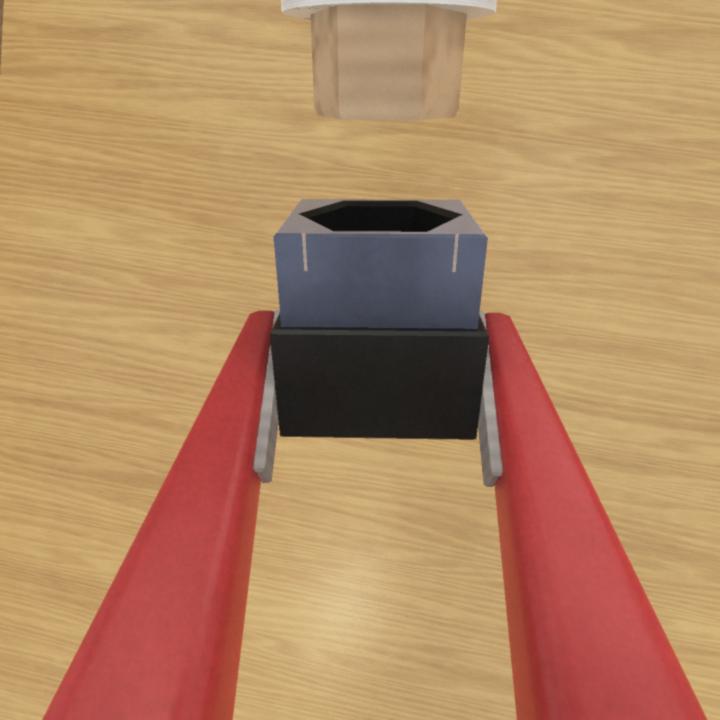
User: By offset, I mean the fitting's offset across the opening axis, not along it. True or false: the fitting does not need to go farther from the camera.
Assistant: True

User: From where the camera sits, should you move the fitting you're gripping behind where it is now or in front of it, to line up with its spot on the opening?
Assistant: In front
